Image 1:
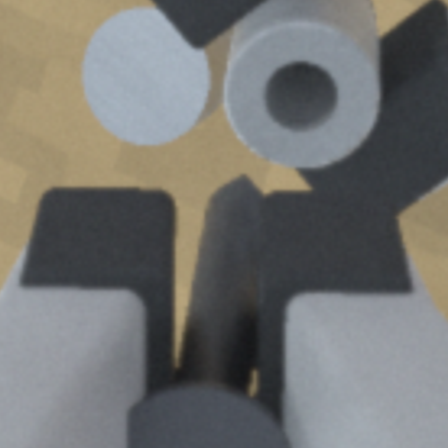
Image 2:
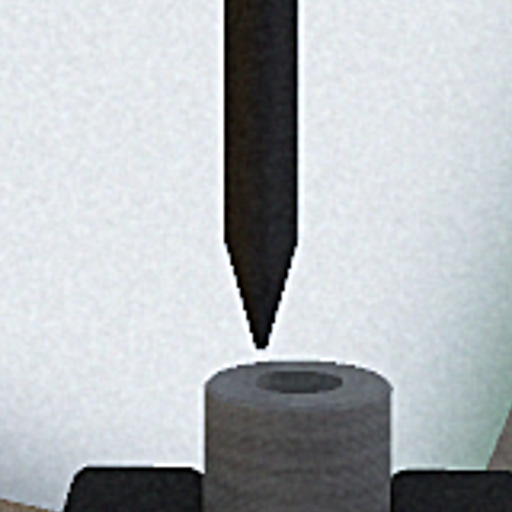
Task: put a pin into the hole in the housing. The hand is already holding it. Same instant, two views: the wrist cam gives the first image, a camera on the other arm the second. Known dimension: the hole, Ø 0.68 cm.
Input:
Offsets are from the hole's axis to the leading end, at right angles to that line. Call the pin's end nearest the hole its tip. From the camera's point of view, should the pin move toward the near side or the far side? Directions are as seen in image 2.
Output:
Toward the near side.
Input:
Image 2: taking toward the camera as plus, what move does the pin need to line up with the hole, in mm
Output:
+9 mm
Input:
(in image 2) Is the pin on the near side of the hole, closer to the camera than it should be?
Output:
No
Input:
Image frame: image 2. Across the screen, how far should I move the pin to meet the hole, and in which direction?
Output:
3 mm to the right
